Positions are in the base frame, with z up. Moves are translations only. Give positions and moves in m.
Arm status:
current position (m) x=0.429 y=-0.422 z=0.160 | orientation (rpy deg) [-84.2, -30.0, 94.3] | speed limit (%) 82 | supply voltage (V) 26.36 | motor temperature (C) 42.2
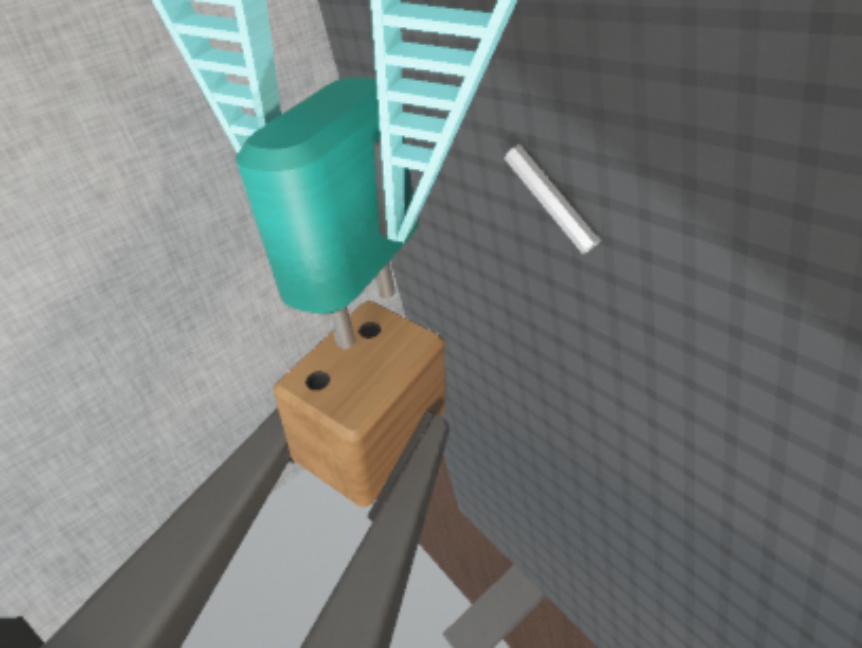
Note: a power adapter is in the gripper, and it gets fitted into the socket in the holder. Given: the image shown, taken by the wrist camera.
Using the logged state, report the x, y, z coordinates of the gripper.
x=0.429 y=-0.422 z=0.160
